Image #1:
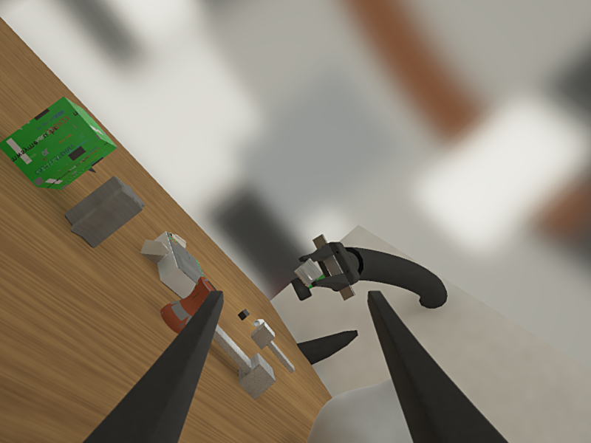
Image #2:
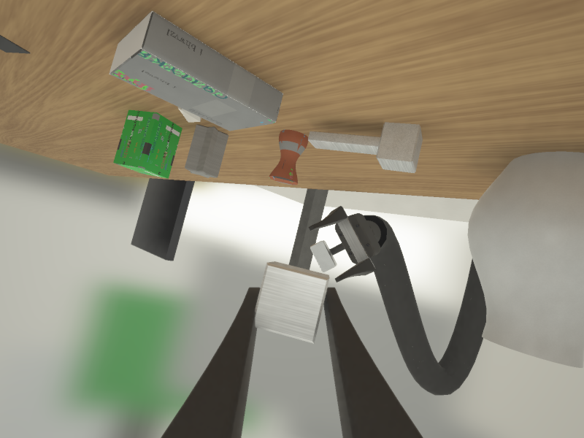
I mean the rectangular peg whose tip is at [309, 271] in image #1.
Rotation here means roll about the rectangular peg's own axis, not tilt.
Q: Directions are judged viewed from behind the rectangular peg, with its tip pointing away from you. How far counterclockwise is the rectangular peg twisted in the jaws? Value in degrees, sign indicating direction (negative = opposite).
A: -14

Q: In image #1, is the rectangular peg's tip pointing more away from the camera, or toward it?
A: Toward

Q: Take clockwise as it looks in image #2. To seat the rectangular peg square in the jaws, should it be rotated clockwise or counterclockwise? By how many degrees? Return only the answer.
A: 14° counterclockwise

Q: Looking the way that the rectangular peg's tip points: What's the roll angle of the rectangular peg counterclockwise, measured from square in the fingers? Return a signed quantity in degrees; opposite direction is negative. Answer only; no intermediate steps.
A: -14
